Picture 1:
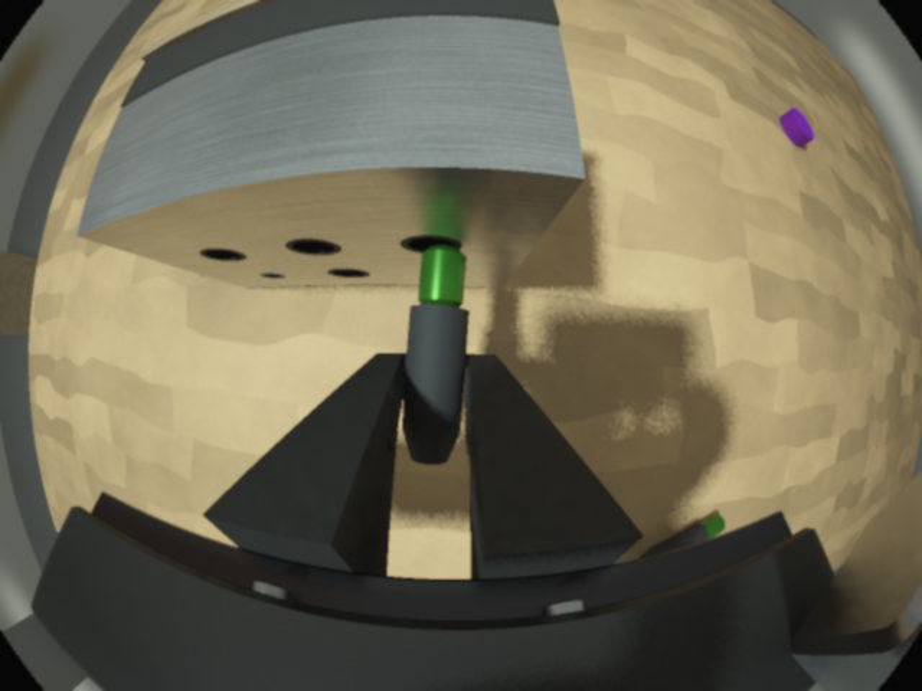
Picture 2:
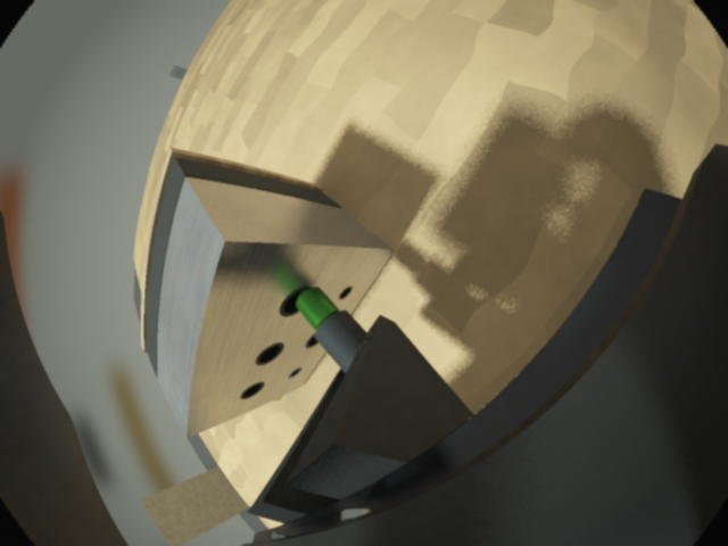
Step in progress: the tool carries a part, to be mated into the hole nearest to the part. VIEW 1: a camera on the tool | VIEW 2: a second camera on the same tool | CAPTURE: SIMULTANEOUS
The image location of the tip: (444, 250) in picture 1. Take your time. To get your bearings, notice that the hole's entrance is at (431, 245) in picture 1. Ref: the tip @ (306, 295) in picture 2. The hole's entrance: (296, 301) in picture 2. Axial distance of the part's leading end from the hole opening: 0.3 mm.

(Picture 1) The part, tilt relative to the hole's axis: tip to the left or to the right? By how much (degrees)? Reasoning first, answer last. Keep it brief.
Tip at (444, 250)
30 mm back along its center line: (434, 379)
If it were straight, that would be at (440, 379)
The difference has a component of 5.9 px to the left
At about 4.42 px/mm, that's 5.9 / 4.42 = 1.3 mm
Its tail end leans asin(1.3 / 30) = 2° that way, so its tip points to the right
Answer: right, 2°

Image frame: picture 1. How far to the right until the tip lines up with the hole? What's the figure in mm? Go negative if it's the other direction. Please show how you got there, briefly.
Tip at (444, 250), hole at (431, 245)
Gap along the axis ≈ 0.3 mm
Pushed straight in, it lands at (444, 248)
Its miss has a component of 13.8 px to the right
Scale that way ≈ 4.35 px/mm
Offset = 13.8 / 4.35 = 3.2 mm
Answer: -3.2

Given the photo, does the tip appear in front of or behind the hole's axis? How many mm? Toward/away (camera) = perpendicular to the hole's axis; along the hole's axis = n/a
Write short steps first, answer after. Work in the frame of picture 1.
Picture 1: tip at (444, 250), hole at (431, 245)
Picture 2: tip at (306, 295), hole at (296, 301)
Let g be the gap along the axis, d the offset away from picture 1's camera, and s the offset to the right in picture 1
s ≈ 3.2 mm
In picture 1 it looks 1.0 mm out along the axis: 0.95 g + 0.31 d - 0.01 s = 1.0
In picture 2 it looks 4.0 mm across the axis (right is positive): 0.58 d + 0.81 s = 4.0
Solving: g = 0.3 mm, d = 2.4 mm
Answer: behind, 2.4 mm

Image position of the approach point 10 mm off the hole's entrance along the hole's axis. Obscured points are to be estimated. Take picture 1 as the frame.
(429, 288)

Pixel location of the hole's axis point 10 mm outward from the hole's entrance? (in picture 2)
(314, 322)

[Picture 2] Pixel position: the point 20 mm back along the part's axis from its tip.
(343, 338)

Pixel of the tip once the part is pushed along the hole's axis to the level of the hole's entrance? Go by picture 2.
(305, 294)
